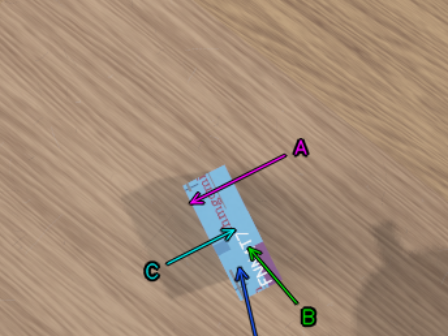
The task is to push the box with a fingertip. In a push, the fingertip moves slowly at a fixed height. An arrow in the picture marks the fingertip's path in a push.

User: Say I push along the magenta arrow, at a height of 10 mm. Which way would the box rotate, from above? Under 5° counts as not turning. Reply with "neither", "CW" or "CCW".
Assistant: CCW
